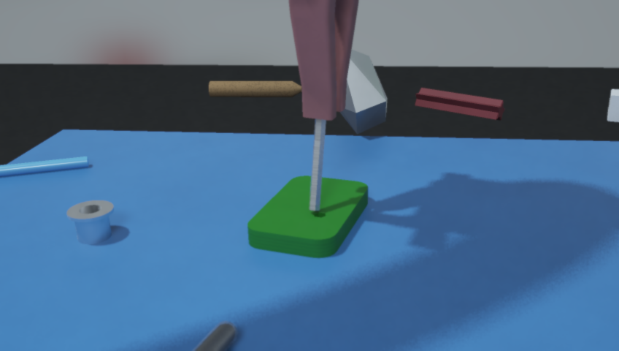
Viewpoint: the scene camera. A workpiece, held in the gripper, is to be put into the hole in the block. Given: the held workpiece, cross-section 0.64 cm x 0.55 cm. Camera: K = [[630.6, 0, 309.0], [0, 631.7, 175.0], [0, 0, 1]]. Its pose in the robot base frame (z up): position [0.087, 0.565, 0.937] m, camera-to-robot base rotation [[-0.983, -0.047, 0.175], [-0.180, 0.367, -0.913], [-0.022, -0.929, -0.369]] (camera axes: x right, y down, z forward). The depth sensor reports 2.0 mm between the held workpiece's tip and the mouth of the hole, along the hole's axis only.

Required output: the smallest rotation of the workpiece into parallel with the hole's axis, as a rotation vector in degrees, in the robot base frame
[-17, 2, 0]
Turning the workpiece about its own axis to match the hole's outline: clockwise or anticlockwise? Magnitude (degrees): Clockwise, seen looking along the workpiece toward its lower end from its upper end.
Can't tell exactly from this view: probably between 32 degrees clockwise and 9 degrees anticlockwise. I'd look again from closer, or from another side.
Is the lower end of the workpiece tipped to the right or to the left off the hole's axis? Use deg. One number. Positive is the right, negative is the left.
-5
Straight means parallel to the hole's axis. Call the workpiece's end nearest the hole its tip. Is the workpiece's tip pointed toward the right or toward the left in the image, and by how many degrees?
Toward the left, 5°
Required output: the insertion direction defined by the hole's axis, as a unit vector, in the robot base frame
[0.00, 0.00, -1.00]
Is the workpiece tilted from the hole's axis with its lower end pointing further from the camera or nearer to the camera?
nearer
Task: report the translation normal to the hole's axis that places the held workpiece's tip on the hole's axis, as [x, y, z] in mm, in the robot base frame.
[-3.4, 0.7, 0.0]
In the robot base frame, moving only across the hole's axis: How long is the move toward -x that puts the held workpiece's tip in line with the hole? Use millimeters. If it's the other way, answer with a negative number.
+3
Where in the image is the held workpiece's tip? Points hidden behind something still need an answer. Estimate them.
(314, 210)
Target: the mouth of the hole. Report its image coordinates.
(319, 214)
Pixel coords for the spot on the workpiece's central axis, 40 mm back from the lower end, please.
(319, 139)
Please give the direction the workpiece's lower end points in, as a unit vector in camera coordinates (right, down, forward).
[-0.07, 0.99, 0.09]
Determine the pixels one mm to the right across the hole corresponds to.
1.8
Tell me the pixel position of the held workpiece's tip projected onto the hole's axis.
(319, 211)
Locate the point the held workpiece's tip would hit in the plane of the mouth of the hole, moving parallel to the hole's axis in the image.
(314, 213)
